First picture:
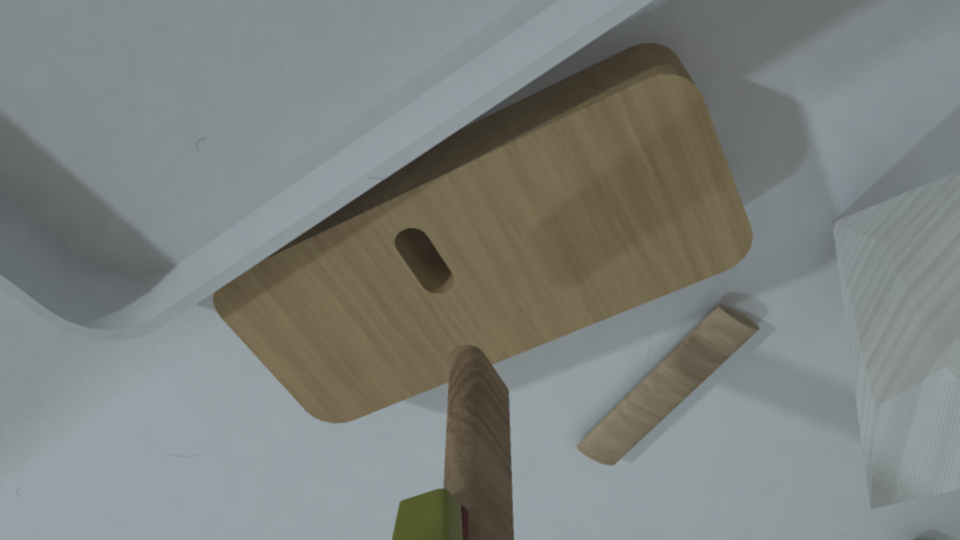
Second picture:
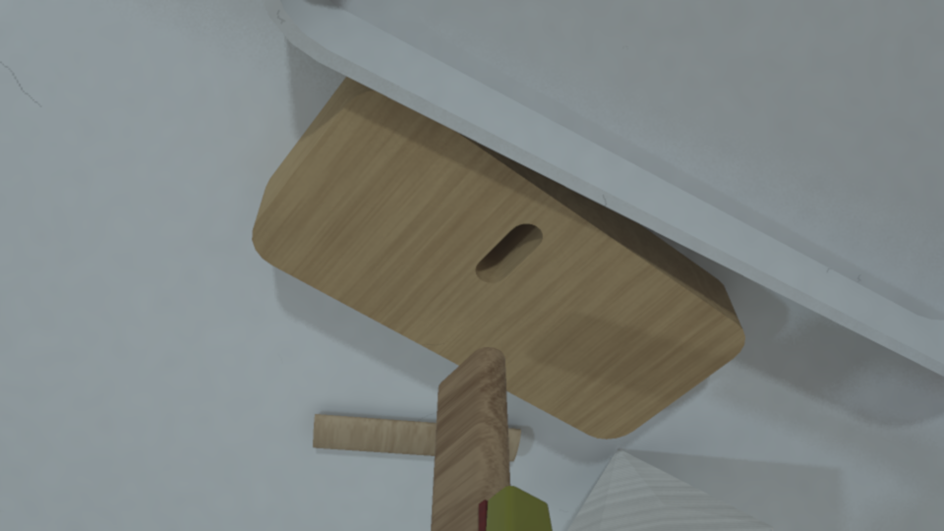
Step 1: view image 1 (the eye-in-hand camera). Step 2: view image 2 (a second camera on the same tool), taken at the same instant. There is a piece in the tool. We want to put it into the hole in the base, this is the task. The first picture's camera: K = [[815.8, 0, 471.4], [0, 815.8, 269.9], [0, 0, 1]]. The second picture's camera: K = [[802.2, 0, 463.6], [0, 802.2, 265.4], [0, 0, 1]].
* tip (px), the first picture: (479, 375)
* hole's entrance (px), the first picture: (424, 261)
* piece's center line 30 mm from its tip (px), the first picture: (479, 517)
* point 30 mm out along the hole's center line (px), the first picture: (421, 372)
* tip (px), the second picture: (471, 374)
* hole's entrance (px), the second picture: (508, 254)
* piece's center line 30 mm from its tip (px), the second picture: (470, 514)
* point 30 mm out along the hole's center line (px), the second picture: (521, 369)
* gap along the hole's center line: 17.6 mm
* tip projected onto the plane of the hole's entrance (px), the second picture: (468, 310)
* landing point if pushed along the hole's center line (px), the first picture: (476, 313)
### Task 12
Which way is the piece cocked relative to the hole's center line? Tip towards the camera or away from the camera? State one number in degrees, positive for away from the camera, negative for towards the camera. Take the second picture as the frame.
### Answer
2
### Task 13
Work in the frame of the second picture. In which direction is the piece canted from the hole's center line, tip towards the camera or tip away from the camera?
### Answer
away
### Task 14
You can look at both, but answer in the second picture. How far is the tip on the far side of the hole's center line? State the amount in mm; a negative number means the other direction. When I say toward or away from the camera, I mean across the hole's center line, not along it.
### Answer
13.4
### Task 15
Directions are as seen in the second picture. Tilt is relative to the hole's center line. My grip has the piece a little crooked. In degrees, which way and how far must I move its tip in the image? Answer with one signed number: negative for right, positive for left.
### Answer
2°
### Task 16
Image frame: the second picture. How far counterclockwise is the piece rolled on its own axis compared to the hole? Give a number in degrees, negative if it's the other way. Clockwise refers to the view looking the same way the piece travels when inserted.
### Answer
0
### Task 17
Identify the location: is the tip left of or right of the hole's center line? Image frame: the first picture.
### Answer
right
